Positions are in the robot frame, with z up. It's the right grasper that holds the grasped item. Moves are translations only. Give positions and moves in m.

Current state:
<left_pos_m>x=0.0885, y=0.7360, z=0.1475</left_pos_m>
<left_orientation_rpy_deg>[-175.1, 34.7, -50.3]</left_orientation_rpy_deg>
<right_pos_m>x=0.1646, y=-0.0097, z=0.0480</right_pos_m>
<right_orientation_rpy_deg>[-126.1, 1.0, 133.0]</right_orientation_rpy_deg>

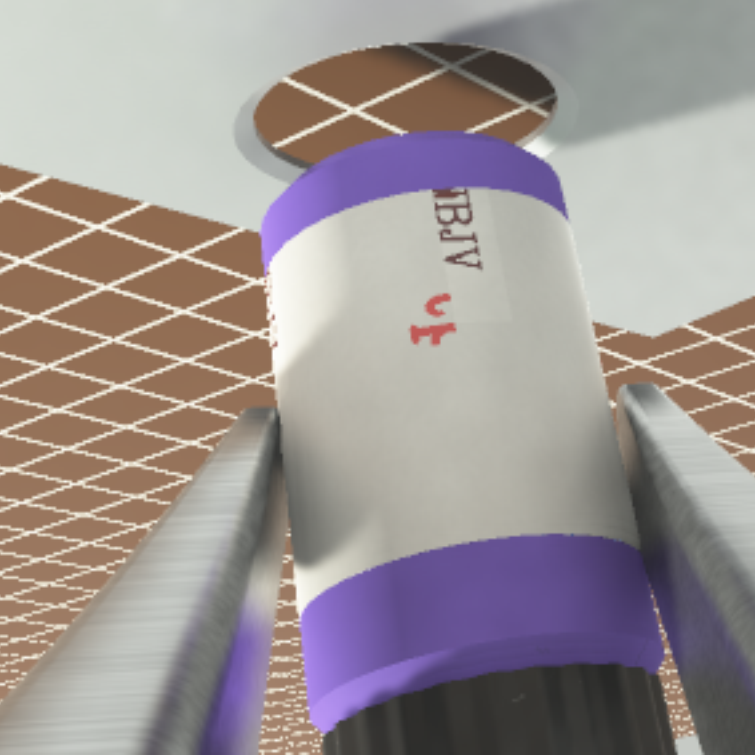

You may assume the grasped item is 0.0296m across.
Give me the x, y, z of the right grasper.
x=0.1646, y=-0.0097, z=0.0480
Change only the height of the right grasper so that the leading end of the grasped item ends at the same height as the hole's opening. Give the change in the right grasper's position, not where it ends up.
x=0.0000, y=0.0000, z=-0.0078
